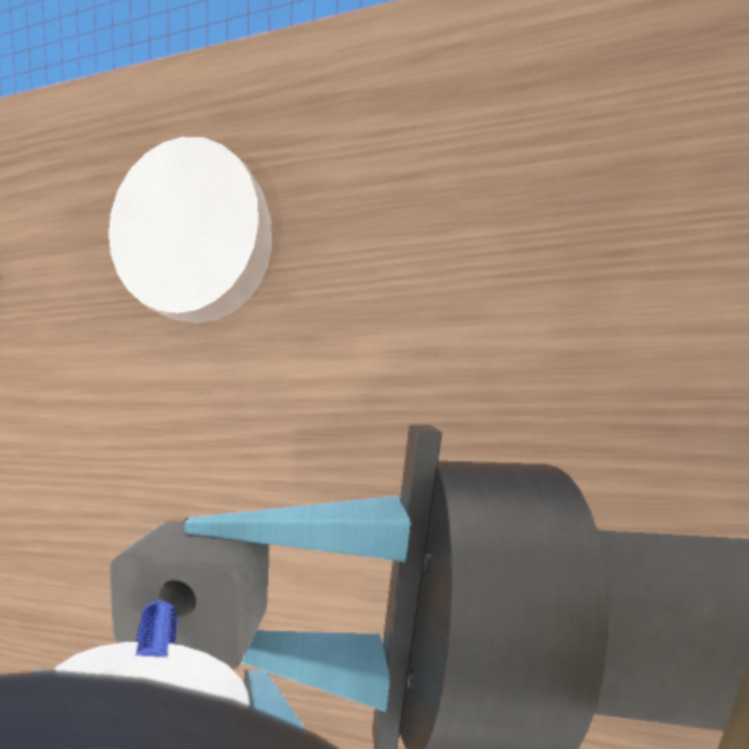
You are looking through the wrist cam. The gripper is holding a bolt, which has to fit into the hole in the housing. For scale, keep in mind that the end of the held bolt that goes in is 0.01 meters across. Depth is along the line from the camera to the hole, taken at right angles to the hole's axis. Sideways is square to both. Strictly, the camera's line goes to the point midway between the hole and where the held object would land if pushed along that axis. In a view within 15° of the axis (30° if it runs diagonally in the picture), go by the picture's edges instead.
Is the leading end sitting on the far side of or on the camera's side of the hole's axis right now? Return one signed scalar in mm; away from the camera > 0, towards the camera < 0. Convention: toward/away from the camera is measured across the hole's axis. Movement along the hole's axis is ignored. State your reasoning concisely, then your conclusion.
Leading end at [159, 617], hole at [177, 598]
Gap along the axis ≈ 2.4 mm
Pushed straight in, it lands at [163, 613]
Its miss has a component of 20.4 px away from the camera
Scale that way ≈ 3.11 px/mm
Offset = 20.4 / 3.11 = 6.6 mm
So: +6.6
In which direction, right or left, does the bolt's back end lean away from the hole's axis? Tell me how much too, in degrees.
right, 13°
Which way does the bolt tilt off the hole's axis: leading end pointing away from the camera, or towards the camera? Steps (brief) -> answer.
Leading end at [159, 617]
30 mm back along its center line: [149, 676]
If it were straight, that would be at [107, 677]
The difference has a component of 24.0 px towards the camera
At about 3.56 px/mm, that's 24.0 / 3.56 = 6.7 mm
Its back end leans asin(6.7 / 30) = 13° that way, so its leading end points away from the camera
So: away
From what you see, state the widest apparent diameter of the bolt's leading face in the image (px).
36 px
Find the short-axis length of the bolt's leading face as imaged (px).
32 px
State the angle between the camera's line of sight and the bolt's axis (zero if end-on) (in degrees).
25°
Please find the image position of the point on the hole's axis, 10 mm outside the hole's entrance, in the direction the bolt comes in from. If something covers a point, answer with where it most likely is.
[163, 614]
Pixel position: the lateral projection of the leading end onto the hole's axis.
[174, 602]
